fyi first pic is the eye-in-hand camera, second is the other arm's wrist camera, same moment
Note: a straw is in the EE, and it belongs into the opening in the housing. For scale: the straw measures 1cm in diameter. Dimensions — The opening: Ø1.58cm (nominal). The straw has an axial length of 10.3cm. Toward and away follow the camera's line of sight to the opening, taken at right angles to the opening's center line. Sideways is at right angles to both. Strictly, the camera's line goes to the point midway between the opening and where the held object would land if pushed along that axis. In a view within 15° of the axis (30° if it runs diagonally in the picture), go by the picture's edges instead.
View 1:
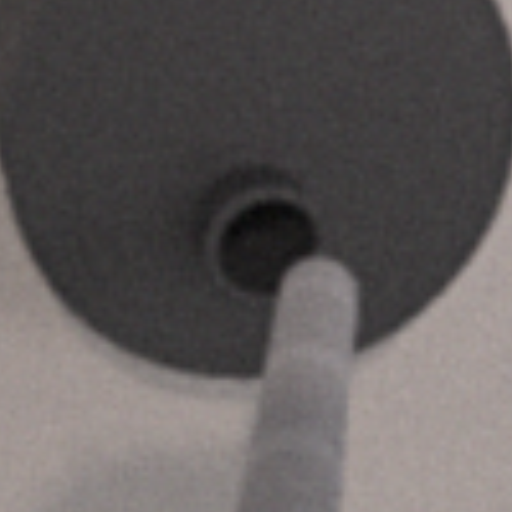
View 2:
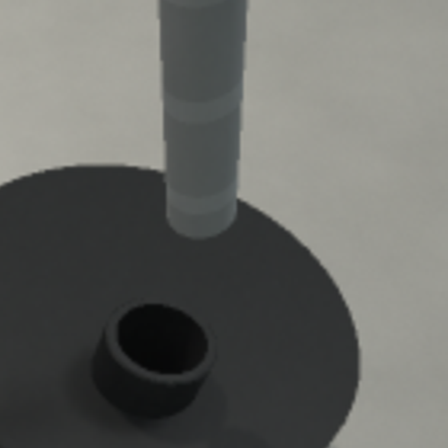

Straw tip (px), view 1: (319, 293)
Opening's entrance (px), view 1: (268, 247)
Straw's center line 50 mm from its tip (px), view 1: (291, 494)
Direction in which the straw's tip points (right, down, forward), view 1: [-0.04, -0.30, 0.95]
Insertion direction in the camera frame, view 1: [-0.37, -0.30, 0.88]
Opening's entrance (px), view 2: (161, 338)
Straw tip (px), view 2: (201, 211)
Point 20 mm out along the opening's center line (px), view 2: (198, 261)
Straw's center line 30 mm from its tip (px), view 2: (202, 72)
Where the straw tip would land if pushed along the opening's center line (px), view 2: (150, 322)
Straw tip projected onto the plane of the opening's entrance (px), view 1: (267, 223)

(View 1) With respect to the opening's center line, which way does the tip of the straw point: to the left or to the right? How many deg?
Right, 20 degrees

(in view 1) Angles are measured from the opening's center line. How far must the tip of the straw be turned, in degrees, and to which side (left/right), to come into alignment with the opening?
20 degrees, left

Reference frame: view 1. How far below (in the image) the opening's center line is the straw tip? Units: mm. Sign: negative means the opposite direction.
-4

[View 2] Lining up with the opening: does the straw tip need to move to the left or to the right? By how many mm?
Right, 3 mm

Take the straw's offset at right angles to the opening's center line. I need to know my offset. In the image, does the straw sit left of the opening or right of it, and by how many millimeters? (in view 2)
Left of it, 3 mm

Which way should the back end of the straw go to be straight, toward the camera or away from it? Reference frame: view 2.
Away from the camera, by 14°.
